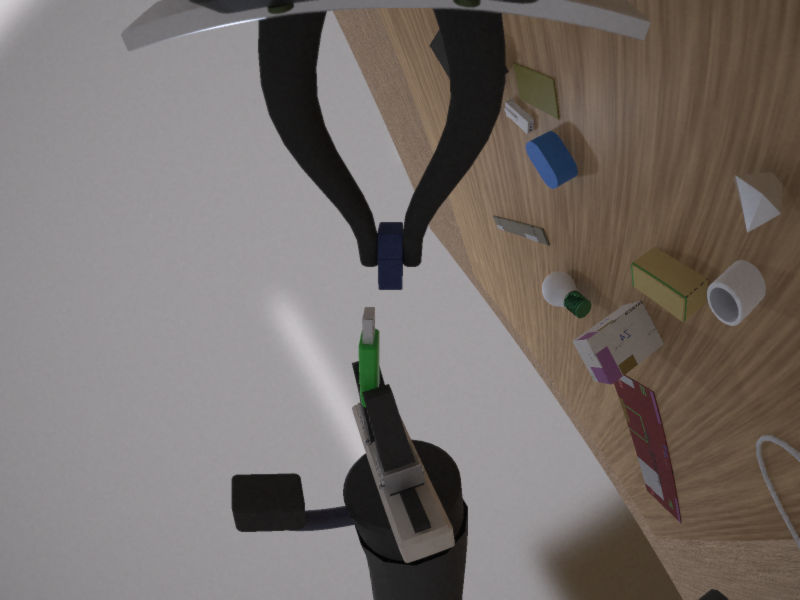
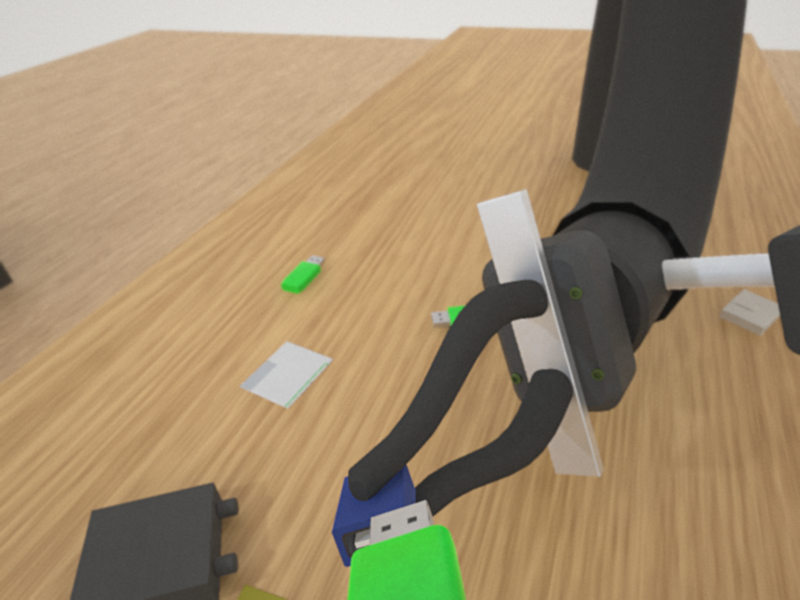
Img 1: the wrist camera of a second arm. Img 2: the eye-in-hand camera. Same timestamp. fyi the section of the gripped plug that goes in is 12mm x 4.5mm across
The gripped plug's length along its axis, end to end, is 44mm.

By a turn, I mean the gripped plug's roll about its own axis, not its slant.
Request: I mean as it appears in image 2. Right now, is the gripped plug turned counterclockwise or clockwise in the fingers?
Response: counterclockwise
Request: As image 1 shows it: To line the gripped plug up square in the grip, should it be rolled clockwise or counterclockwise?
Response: counterclockwise
